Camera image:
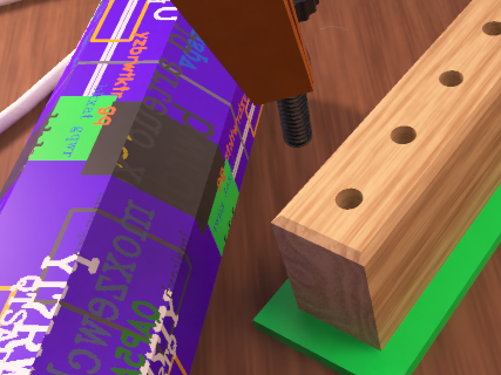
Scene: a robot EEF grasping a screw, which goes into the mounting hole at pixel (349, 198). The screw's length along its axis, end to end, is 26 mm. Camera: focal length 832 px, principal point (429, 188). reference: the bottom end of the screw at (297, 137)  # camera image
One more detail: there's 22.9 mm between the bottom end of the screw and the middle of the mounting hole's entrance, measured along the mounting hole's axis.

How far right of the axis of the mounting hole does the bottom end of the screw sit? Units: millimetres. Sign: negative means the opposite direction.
-5.3
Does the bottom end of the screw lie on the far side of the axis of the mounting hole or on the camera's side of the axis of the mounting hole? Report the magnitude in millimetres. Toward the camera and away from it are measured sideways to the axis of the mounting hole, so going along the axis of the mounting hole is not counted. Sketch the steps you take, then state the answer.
Tip at (297, 137), mounting hole at (349, 198)
Gap along the axis ≈ 22.9 mm
Pushed straight in, it lands at (324, 241)
Its miss has a component of 36.5 px towards the camera
Scale that way ≈ 4.79 px/mm
Offset = 36.5 / 4.79 = 7.6 mm
=> Camera's side, 7.6 mm
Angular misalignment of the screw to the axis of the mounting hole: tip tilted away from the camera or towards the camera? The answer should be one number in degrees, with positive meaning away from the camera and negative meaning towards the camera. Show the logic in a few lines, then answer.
Tip at (297, 137)
10 mm back along its center line: (289, 84)
If it were straight, that would be at (283, 81)
The difference has a component of 3.6 px towards the camera
At about 5.15 px/mm, that's 3.6 / 5.15 = 0.7 mm
Its upper end leans asin(0.7 / 10) = 4° that way, so its tip points away from the camera
=> 4
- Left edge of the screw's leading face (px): (283, 140)
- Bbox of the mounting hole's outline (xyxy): [335, 188, 363, 209]
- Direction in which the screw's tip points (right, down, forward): [-0.02, 0.62, 0.78]
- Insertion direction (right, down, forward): [0.06, 0.66, 0.75]
